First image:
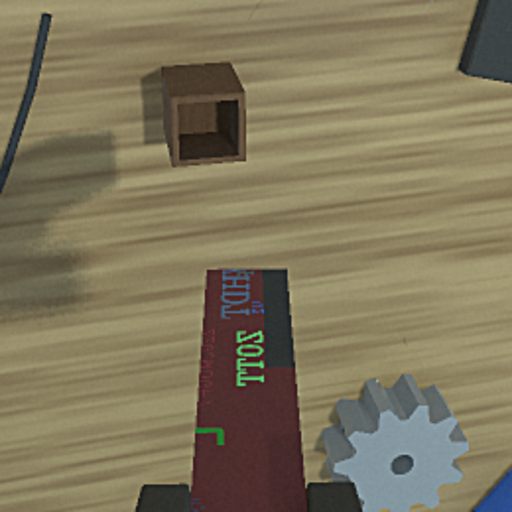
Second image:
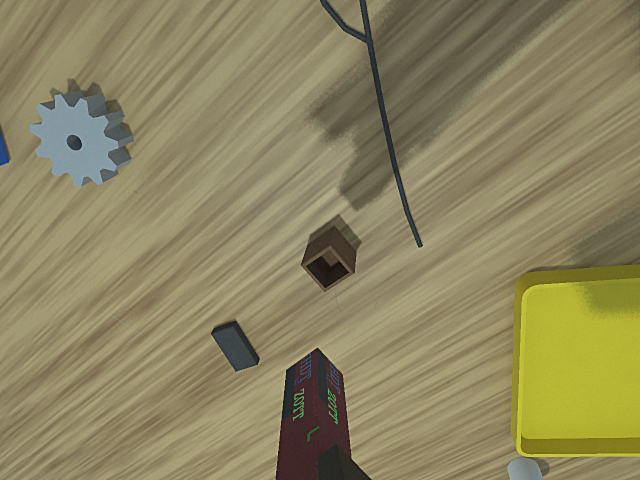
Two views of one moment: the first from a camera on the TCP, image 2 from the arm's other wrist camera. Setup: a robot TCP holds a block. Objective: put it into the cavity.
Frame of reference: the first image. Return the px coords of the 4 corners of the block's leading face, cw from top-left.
(211, 270), (282, 270), (281, 330), (212, 330)

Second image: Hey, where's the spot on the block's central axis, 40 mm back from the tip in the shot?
(315, 457)

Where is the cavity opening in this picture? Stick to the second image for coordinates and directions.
(327, 269)

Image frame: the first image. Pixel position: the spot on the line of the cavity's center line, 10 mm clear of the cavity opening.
(214, 145)

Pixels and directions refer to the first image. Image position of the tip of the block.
(247, 300)

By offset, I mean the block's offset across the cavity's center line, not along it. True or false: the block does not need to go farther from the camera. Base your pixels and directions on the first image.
False

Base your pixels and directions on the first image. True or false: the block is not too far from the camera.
True

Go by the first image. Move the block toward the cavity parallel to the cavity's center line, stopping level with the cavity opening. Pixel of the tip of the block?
(194, 129)

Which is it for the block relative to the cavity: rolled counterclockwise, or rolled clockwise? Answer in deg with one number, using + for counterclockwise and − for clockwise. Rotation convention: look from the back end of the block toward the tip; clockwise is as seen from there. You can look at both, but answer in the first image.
0

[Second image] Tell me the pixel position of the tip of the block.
(314, 370)

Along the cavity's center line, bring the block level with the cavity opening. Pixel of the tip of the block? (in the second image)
(334, 266)

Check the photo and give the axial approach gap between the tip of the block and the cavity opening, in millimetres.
79.8 mm

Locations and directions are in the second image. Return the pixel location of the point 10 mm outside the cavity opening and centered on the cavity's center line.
(325, 278)

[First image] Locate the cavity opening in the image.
(208, 130)

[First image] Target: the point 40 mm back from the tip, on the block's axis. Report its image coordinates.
(248, 471)

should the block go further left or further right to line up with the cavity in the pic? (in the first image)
further right

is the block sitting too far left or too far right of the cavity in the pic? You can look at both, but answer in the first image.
too far left

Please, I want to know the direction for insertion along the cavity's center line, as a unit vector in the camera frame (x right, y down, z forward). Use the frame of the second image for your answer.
[0.12, -0.41, 0.90]

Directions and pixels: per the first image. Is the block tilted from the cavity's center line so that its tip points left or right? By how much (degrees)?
Right, 10°

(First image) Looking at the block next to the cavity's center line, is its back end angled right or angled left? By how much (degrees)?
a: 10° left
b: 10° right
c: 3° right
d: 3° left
a

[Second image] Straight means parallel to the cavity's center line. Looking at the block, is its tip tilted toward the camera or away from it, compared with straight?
away
